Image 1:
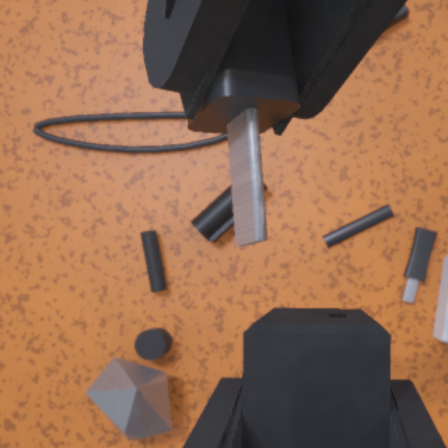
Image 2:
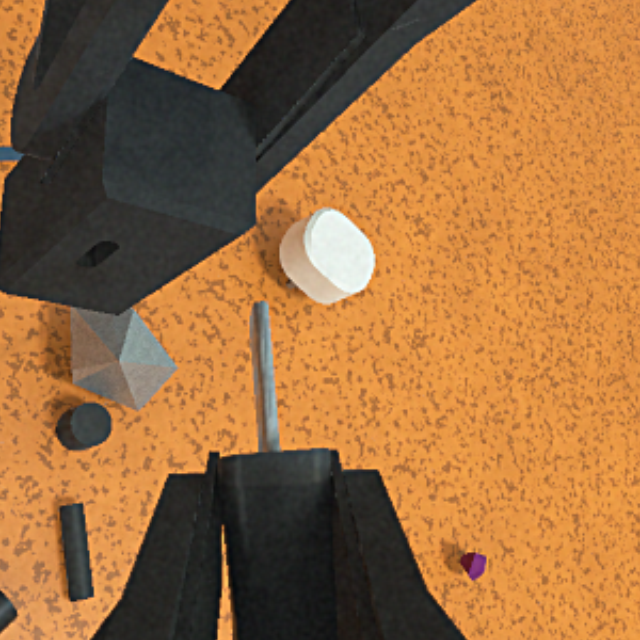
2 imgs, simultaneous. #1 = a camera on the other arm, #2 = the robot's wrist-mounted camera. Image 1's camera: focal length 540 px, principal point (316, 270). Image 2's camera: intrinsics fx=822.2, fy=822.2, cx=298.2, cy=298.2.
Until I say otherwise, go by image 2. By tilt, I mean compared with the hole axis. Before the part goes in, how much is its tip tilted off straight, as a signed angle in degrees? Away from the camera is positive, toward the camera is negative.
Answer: -3°
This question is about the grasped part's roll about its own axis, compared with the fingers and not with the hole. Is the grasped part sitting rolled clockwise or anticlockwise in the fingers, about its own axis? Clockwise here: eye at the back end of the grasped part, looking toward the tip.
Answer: Clockwise
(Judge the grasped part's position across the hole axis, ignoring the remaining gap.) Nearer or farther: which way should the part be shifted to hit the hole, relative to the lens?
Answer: Farther
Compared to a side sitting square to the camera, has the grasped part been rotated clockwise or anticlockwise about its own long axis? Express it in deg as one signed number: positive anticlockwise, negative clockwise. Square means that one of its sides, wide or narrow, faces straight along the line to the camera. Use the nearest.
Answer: -6
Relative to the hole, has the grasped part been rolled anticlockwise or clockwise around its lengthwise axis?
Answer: Anticlockwise
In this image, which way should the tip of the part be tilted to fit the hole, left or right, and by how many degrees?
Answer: Right, 4 degrees
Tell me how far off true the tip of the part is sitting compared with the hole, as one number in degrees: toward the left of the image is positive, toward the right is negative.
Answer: 4°
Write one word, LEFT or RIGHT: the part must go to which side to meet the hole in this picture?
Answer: LEFT
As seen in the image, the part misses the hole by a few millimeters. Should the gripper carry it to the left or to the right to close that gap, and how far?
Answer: To the left, 17 mm
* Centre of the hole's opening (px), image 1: (337, 315)
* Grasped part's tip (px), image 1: (251, 243)
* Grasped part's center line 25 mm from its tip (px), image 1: (235, 33)
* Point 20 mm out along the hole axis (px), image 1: (339, 180)
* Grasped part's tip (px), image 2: (258, 311)
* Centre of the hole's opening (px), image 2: (97, 254)
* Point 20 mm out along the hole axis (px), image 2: (85, 430)
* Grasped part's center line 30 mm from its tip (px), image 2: (282, 627)
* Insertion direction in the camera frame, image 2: [-0.02, -0.93, 0.35]
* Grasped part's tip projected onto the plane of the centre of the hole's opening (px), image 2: (257, 226)
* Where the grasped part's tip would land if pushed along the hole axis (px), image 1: (250, 324)
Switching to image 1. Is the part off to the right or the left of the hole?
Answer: It's off to the left.
